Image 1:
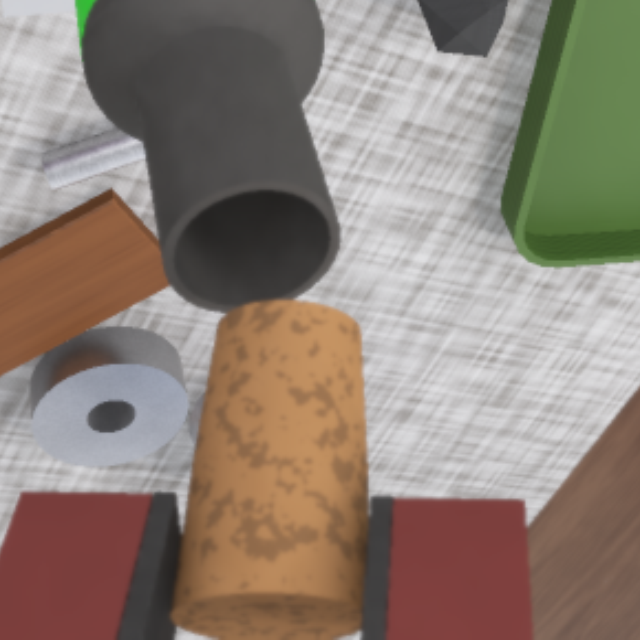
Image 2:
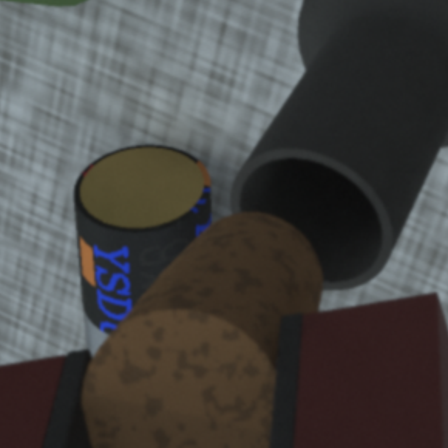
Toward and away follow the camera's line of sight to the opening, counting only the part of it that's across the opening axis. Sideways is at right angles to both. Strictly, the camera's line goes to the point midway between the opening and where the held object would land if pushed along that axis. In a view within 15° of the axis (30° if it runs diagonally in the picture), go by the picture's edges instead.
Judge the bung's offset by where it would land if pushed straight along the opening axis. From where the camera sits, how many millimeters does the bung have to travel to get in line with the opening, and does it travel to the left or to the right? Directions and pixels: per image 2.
2 mm, to the right
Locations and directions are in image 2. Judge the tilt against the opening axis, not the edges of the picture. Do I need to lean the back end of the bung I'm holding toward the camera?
No.
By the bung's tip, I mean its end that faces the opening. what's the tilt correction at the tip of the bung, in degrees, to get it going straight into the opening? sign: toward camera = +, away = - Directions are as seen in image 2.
+22°
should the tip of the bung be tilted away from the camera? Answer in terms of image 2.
no
